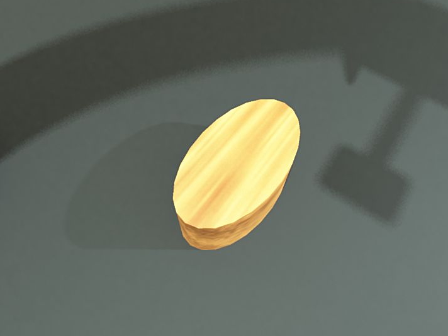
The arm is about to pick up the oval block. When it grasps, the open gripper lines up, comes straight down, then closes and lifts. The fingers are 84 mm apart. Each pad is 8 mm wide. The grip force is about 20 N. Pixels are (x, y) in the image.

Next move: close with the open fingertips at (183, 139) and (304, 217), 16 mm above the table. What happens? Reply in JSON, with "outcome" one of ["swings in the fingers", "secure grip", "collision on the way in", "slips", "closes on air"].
{"outcome": "secure grip"}
